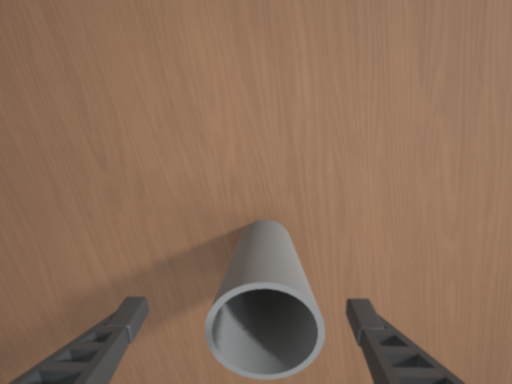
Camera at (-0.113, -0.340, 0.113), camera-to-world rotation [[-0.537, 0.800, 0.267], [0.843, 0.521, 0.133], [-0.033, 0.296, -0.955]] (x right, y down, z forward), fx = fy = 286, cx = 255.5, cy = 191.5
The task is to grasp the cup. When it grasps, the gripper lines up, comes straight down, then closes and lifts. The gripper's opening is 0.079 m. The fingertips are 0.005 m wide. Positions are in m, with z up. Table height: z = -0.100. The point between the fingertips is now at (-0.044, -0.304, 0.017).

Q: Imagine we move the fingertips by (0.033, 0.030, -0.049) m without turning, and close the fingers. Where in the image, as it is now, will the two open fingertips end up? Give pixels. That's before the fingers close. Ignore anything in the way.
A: (200, 312) and (330, 313)

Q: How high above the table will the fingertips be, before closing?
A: 0.068 m

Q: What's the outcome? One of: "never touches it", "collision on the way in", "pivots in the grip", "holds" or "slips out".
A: holds

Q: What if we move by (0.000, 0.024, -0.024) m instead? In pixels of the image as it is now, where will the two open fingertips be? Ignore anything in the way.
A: (211, 295) and (372, 296)

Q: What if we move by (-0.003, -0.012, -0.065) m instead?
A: (175, 221) and (304, 220)

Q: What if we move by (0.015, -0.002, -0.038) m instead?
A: (160, 274) and (305, 275)
